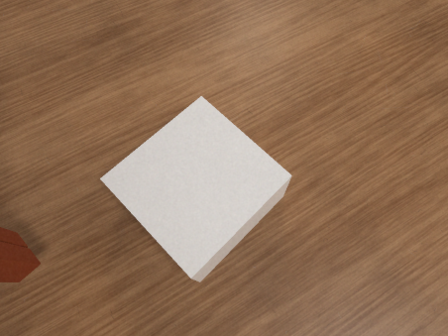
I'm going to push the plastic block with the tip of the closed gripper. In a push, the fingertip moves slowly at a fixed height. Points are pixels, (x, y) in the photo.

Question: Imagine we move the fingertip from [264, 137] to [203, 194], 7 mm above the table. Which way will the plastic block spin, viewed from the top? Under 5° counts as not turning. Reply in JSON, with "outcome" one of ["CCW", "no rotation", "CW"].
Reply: {"outcome": "no rotation"}
